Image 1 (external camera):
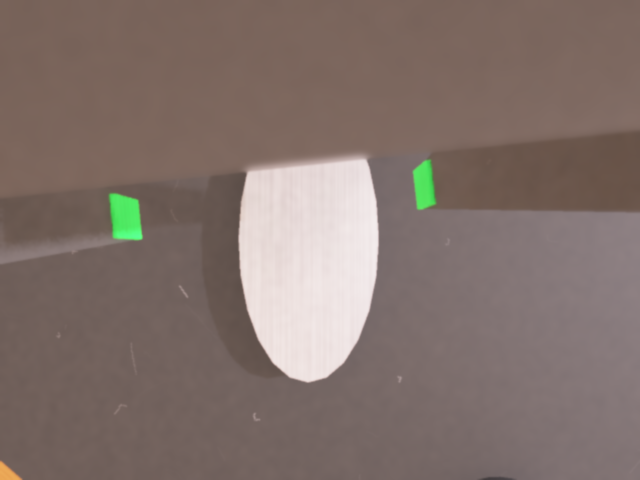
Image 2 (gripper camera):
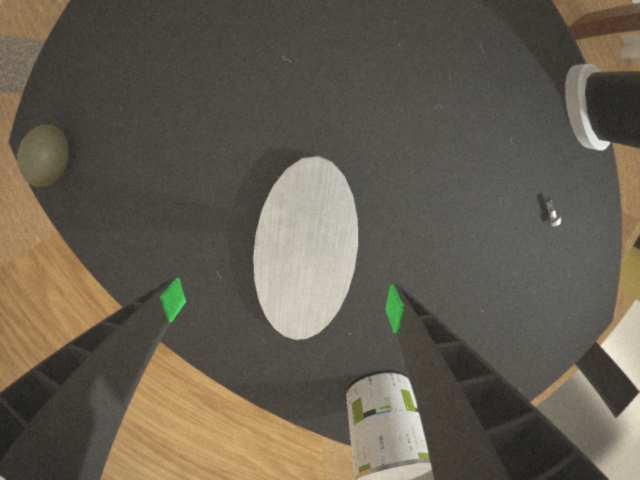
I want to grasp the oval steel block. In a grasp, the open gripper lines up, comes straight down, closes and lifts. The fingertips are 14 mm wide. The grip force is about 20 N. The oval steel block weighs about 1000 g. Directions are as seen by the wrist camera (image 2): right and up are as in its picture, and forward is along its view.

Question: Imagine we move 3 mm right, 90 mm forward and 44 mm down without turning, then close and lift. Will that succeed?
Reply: No.

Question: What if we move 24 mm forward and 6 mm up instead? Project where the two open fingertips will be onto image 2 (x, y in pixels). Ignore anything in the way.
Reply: (202, 272) and (376, 276)

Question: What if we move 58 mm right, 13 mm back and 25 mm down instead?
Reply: (293, 357) and (493, 341)
